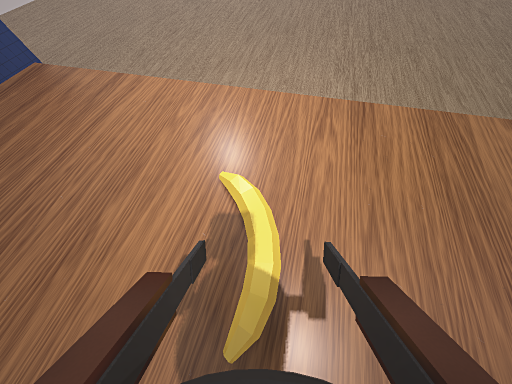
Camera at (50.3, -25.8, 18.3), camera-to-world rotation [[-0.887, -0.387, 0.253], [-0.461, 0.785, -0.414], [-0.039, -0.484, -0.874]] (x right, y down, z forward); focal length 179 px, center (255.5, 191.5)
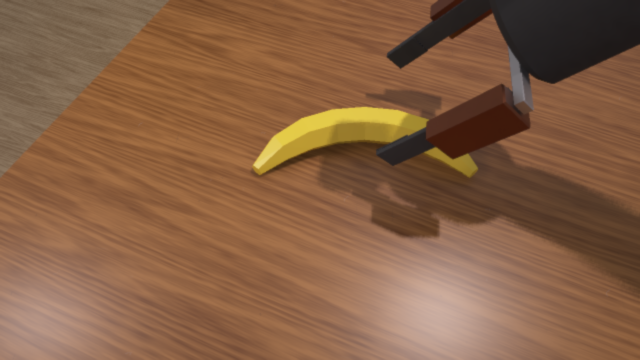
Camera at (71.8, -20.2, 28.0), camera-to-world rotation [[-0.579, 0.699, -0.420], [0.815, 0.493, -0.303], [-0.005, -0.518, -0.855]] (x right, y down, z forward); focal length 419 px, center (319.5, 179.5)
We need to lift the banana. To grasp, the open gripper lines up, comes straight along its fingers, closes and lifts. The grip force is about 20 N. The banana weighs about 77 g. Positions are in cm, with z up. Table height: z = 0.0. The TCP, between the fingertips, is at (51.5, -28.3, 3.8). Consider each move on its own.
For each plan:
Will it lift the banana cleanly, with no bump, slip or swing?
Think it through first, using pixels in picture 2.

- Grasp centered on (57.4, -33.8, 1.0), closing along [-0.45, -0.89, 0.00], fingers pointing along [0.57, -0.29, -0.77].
Open fingertips: (263, 105) and (312, 189)
Their height above the table: 1.0 cm
Way in: clear.
The fingers overlap it by 2.7 cm from their tips.
Width at the pads: 2.7 cm
Once gripped, the pads press on it about 10° from head-on.
Weight: about 77 g
Center of mass: (364, 134)
The pads can hold that.
Answer: Yes

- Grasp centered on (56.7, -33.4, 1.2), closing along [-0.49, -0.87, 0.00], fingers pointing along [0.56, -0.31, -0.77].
Open fingertips: (274, 100) and (320, 185)
Their height above the table: 1.2 cm
Way in: clear.
The fingers overlap it by 2.5 cm from their tips.
Width at the pads: 2.8 cm
Once gripped, the pads press on it head-on.
Weight: about 77 g
Center of mass: (364, 134)
The pads can hold that.
Answer: Yes

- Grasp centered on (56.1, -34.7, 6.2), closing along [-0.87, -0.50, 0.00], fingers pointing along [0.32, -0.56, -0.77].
Open fingertips: (272, 136) and (290, 40)
Their height above the table: 6.2 cm
Way in: clear.
Between the pads: nothing. They close 4.8 cm to the side of it.
Answer: No

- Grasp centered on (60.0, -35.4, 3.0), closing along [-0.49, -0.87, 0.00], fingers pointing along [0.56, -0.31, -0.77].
Open fingertips: (225, 100) and (269, 191)
Their height above the table: 3.0 cm
Way in: clear.
Between the pads: nothing. They close 1.2 cm to the side of it.
Answer: No

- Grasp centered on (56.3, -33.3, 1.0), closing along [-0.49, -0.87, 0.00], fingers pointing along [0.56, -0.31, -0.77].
Open fingertips: (277, 100) and (324, 183)
Their height above the table: 1.0 cm
Way in: clear.
The fingers overlap it by 2.8 cm from their tips.
Width at the pads: 2.9 cm
Once gripped, the pads press on it about 5° from head-on.
Weight: about 77 g
Center of mass: (364, 134)
The pads can hold that.
Answer: Yes

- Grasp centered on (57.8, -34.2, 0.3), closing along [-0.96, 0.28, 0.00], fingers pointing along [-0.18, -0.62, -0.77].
Open fingertips: (231, 181) and (324, 123)
Their height above the table: 0.3 cm
Way in: a finger hits the banana at (350, 122).
Answer: No

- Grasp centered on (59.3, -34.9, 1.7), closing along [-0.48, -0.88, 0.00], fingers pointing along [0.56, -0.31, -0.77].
Open fingertips: (238, 108) and (282, 197)
Their height above the table: 1.7 cm
Way in: clear.
The fingers overlap it by 1.1 cm from their tips.
They meet a corner or a slope.
That's too steep for friction to hold.
Answer: No

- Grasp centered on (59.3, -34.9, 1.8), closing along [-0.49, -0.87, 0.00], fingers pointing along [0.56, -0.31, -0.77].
Open fingertips: (238, 107) and (282, 196)
Their height above the table: 1.8 cm
Way in: clear.
The fingers overlap it by 0.8 cm from their tips.
They meet a corner or a slope.
That's too steep for friction to hold.
Answer: No
